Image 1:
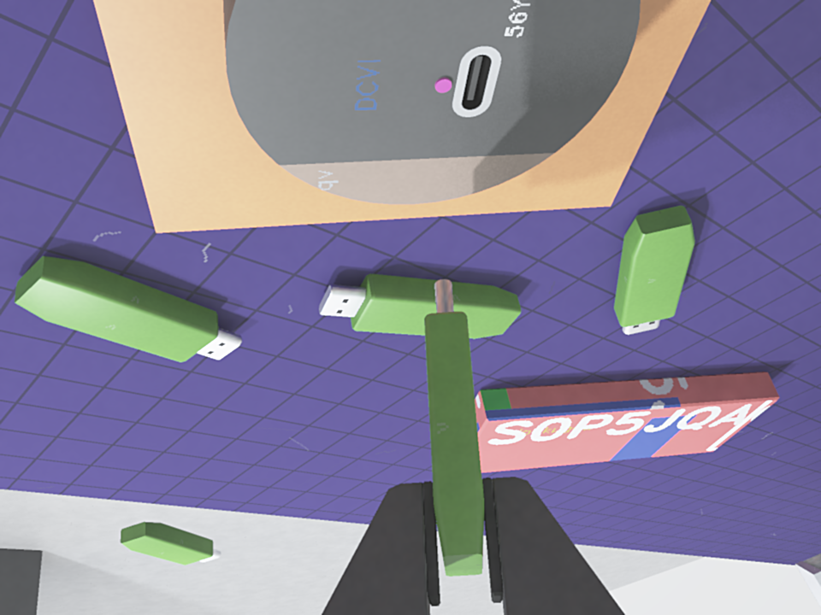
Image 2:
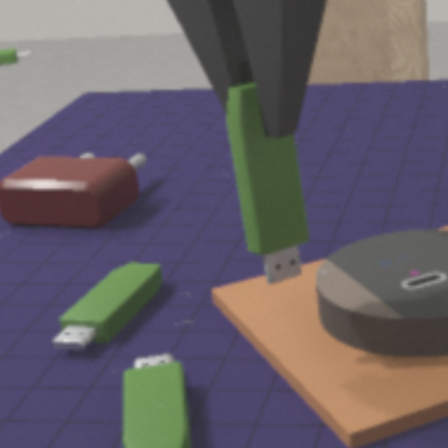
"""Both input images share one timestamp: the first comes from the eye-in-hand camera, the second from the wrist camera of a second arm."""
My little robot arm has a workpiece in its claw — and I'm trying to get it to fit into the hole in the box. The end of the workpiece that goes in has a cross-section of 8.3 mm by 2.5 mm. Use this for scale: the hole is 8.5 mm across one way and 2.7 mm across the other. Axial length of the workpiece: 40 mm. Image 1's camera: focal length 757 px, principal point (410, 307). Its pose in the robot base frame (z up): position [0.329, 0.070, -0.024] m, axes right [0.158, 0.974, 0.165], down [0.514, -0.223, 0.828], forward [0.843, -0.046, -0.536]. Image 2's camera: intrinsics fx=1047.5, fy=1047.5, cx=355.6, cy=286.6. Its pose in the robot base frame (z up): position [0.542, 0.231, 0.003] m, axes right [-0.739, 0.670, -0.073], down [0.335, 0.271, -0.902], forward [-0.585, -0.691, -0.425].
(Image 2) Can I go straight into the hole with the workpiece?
Not yet. Swing the workpiece's tail end 3° to the right and 7° nearer to the camera, pivoting on its tip. Roll it 10° clockwise, as seen from its tail end. Shift the workpiece 30 mm to the right and 13 mm further from the camera. Then guide it straight in.

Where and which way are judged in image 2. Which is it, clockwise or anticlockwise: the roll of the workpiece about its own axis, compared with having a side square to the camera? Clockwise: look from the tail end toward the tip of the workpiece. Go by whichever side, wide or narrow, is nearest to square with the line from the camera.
anticlockwise
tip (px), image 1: (443, 294)
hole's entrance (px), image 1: (476, 83)
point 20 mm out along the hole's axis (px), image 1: (515, 206)
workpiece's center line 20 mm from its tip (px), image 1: (452, 414)
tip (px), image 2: (284, 279)
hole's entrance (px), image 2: (424, 280)
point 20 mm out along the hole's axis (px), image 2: (419, 196)
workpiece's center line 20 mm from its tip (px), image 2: (269, 185)
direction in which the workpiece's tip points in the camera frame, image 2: [0.13, 0.94, 0.31]
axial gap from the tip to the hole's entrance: 9 mm
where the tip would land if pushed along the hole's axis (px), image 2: (288, 317)
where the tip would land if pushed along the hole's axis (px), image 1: (433, 247)

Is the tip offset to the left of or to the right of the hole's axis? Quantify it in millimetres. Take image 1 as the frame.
left, 11 mm

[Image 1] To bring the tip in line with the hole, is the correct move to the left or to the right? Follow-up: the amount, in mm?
right, 11 mm
